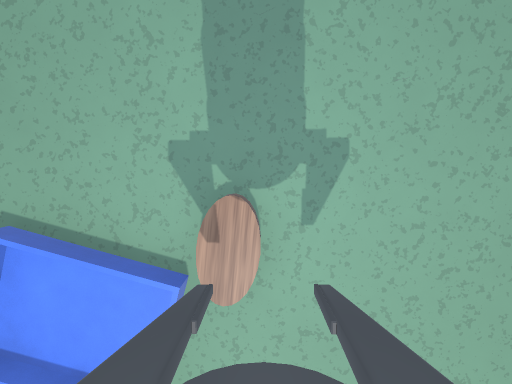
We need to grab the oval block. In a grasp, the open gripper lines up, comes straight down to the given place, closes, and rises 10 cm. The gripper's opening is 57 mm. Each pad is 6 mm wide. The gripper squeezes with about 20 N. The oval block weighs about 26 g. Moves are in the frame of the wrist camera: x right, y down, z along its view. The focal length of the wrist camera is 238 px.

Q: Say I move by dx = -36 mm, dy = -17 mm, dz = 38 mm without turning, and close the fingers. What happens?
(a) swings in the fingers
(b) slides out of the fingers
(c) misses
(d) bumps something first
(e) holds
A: d

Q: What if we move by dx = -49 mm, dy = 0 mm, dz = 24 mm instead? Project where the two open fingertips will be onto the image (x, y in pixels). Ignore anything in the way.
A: [146, 274] and [231, 274]

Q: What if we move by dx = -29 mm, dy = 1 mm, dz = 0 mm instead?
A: [162, 290] and [262, 290]

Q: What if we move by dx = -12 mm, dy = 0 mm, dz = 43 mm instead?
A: [207, 265] and [283, 265]

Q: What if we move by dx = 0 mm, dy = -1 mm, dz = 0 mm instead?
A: [213, 287] and [313, 287]

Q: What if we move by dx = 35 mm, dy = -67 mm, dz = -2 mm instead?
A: [274, 169] and [376, 168]

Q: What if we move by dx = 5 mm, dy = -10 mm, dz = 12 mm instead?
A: [224, 264] and [317, 263]

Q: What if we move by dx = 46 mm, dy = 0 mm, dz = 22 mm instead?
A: [288, 275] and [375, 275]

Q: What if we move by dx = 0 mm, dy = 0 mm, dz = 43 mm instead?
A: [223, 265] and [299, 265]
